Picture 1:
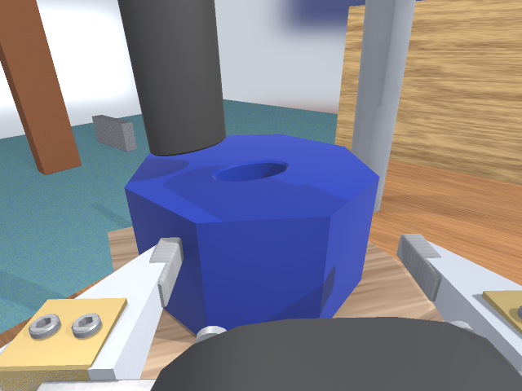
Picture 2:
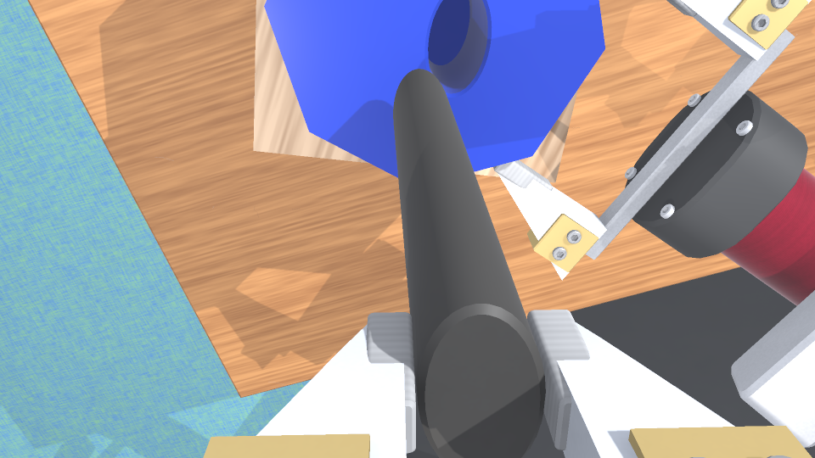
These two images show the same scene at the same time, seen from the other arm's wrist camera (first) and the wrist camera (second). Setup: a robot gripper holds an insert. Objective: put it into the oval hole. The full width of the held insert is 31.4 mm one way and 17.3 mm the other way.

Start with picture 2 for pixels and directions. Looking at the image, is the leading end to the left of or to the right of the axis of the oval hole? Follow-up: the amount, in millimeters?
left, 11.2 mm
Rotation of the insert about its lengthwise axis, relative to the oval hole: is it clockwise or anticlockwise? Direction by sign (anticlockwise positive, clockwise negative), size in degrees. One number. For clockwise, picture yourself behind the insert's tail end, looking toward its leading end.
13
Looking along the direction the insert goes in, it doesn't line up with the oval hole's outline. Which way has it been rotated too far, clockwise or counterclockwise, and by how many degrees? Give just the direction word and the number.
counterclockwise 13
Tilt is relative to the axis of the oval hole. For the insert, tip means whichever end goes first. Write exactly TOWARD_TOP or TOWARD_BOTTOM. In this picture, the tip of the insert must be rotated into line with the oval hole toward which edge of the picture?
TOWARD_BOTTOM
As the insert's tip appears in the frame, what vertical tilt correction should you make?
Tip tilted down
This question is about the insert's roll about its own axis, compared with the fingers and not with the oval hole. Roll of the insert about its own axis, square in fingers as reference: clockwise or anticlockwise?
anticlockwise
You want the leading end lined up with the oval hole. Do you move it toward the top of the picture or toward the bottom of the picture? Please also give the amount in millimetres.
up, 20.8 mm
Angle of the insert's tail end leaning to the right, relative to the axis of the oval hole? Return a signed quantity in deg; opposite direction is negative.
1
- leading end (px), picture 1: (190, 145)
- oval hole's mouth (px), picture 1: (252, 169)
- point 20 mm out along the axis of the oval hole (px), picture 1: (251, 120)
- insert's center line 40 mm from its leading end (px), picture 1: (173, 27)
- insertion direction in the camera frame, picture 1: [0.00, 0.90, 0.44]
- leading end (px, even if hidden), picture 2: (422, 120)
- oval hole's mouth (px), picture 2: (458, 42)
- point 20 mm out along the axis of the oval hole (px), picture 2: (465, 54)
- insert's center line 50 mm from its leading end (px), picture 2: (437, 189)
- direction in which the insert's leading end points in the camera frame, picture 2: [-0.05, -0.47, 0.88]
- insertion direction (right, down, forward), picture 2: [-0.03, -0.43, 0.90]
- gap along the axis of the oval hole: 11.3 mm
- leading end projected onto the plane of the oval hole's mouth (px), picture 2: (420, 110)
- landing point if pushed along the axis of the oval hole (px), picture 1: (193, 172)
